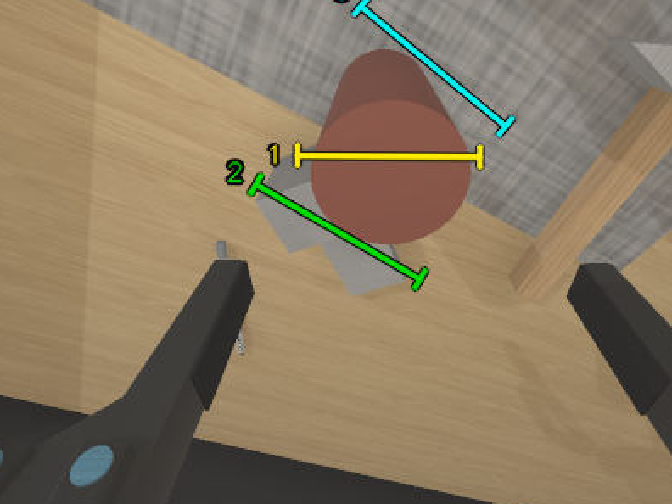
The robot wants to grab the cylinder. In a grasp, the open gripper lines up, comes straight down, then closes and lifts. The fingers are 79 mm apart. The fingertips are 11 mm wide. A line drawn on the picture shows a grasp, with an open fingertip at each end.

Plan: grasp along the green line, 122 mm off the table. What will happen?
The fingers miss it, and close on air.
